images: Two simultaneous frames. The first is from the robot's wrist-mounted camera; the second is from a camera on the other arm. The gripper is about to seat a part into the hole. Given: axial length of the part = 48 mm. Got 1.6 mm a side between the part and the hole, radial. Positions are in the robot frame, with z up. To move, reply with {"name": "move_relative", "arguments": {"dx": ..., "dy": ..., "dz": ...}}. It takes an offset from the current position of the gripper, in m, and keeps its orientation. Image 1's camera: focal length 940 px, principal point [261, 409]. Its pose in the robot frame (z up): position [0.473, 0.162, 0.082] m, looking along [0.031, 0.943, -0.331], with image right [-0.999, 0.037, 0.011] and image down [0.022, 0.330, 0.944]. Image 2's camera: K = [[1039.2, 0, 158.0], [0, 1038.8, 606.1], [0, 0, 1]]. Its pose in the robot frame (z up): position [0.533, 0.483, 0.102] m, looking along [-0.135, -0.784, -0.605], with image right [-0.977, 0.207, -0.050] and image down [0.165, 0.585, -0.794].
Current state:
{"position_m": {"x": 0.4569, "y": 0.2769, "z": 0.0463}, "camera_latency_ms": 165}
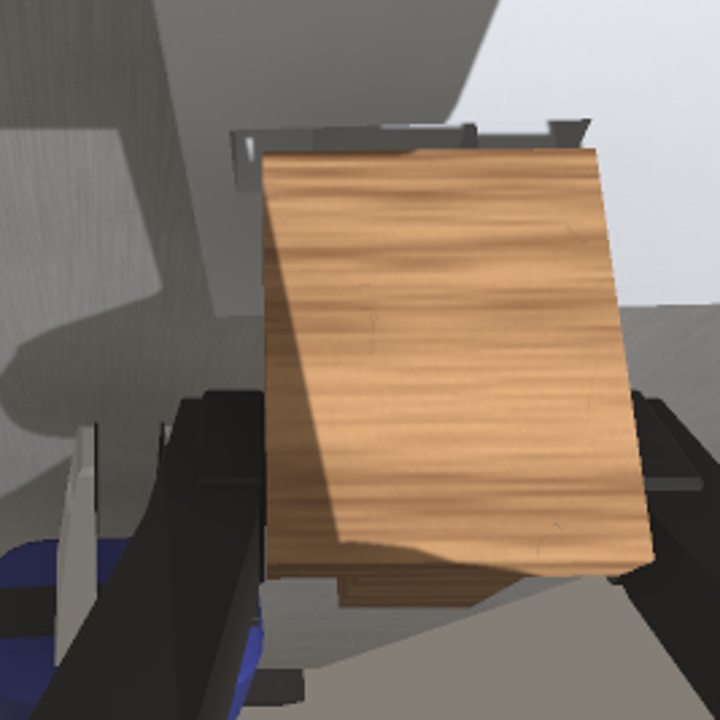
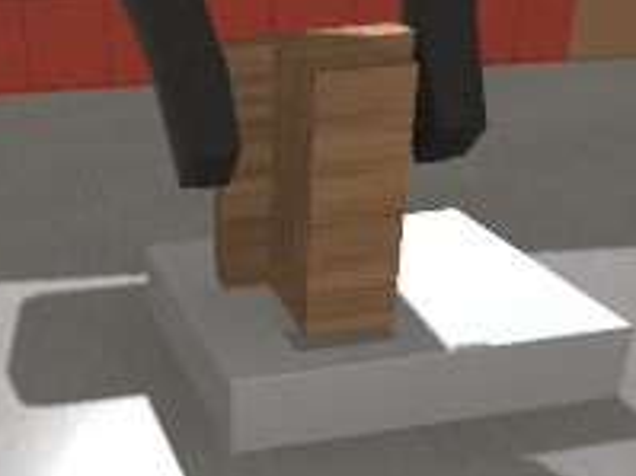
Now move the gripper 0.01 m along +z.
{"name": "move_relative", "arguments": {"dx": 0.0000, "dy": 0.0000, "dz": 0.0100}}
